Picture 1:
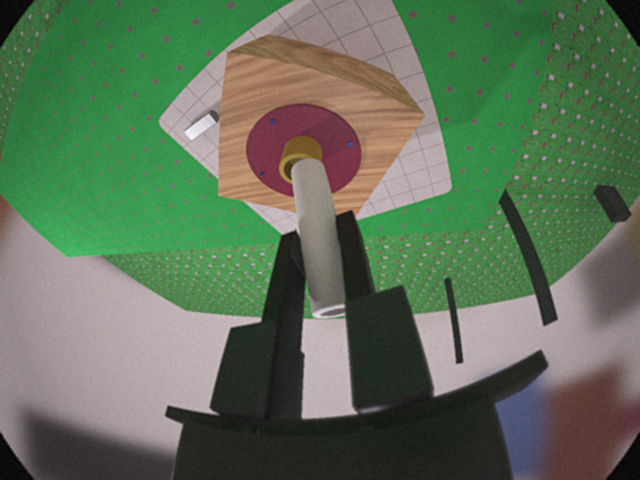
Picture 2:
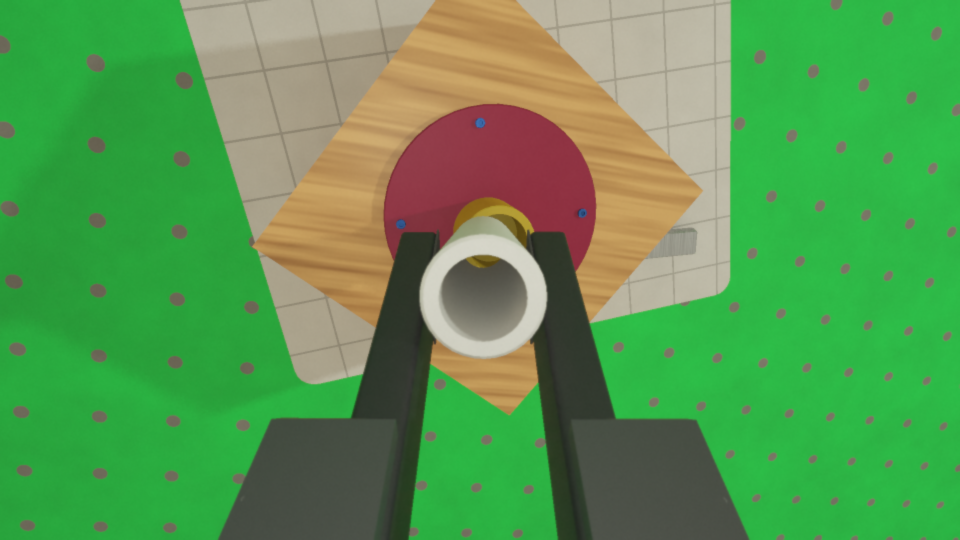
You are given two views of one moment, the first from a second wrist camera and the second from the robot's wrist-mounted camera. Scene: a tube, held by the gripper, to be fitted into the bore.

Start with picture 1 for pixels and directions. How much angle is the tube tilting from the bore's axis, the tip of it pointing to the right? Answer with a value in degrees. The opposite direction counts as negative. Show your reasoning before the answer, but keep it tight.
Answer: Tip at (307, 171)
50 mm back along its center line: (318, 225)
If it were straight, that would be at (301, 223)
The difference has a component of 17.8 px to the right
At about 1.63 px/mm, that's 17.8 / 1.63 = 10.9 mm
Its rear end leans asin(10.9 / 50) = 13° that way, so its tip points to the left
=> -13

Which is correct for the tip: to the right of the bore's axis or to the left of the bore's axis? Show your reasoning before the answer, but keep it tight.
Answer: Tip at (307, 171), bore at (299, 170)
Gap along the axis ≈ 4.0 mm
Pushed straight in, it lands at (308, 168)
Its miss has a component of 8.1 px to the right
Scale that way ≈ 1.3 px/mm
Offset = 8.1 / 1.3 = 6.2 mm
=> Right

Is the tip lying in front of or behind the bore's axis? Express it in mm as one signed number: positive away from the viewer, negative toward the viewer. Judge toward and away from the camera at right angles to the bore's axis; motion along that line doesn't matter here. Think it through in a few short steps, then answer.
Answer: Picture 1: tip at (307, 171), bore at (299, 170)
Picture 2: tip at (483, 246), bore at (498, 243)
Let g be the gap along the axis, d the offset away from picture 1's camera, and s the offset to the right in picture 1
s ≈ 6.2 mm
In picture 1 it looks -0.5 mm out along the axis: 0.63 g + 0.77 d - 0.02 s = -0.5
In picture 2 it looks -5.5 mm across the axis (right is positive): 0.96 d - 0.29 s = -5.5
Solving: g = 4.1 mm, d = -3.9 mm
=> -3.9

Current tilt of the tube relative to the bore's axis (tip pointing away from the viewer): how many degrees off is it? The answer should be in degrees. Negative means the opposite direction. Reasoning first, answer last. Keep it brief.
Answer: Tip at (307, 171)
50 mm back along its center line: (318, 225)
If it were straight, that would be at (301, 223)
The difference has a component of 1.3 px away from the viewer
At about 1.0 px/mm, that's 1.3 / 1.0 = 1.3 mm
Its rear end leans asin(1.3 / 50) = 1° that way, so its tip points toward the viewer
=> -1
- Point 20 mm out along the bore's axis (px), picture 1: (296, 188)
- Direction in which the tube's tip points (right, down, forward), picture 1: [-0.17, -0.85, 0.50]
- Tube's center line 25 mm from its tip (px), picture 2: (483, 253)
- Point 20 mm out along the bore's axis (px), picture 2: (509, 255)
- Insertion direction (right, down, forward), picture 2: [-0.17, -0.27, 0.95]
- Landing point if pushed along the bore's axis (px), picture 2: (481, 244)

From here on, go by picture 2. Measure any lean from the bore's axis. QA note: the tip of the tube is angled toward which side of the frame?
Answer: Right

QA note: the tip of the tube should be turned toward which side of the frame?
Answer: Left
